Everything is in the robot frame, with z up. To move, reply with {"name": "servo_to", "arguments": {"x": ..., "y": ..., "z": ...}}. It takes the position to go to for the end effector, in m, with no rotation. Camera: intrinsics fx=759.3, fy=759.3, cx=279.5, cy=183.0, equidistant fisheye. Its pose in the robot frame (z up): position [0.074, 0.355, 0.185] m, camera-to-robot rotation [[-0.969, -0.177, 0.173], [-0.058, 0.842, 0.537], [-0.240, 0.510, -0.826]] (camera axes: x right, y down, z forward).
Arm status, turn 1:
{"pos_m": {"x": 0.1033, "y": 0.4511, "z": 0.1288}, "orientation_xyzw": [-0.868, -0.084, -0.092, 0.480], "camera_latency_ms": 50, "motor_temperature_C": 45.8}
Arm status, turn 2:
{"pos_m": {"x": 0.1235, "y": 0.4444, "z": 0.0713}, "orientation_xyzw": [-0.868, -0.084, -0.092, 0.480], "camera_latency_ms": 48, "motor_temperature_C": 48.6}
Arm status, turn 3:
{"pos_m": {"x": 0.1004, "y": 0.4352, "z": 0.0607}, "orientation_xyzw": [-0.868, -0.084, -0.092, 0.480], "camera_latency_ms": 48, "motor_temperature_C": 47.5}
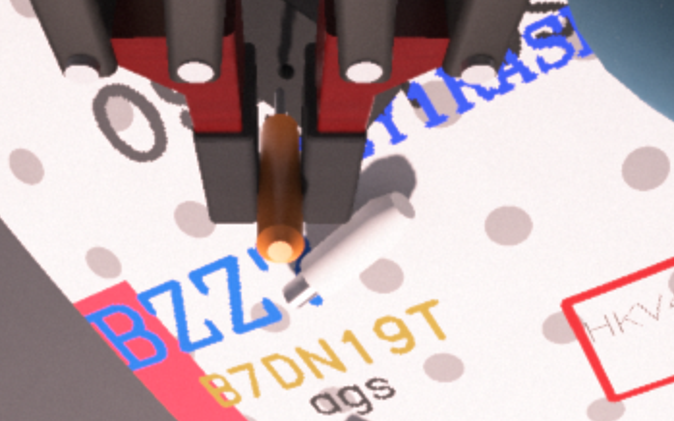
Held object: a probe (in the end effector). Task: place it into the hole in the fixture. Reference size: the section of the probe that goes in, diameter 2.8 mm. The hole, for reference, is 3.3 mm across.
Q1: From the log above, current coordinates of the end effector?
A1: {"x": 0.1004, "y": 0.4352, "z": 0.0607}
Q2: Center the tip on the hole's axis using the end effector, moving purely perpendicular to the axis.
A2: {"name": "servo_to", "arguments": {"x": 0.0997, "y": 0.4320, "z": 0.0607}}
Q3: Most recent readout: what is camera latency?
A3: 48 ms
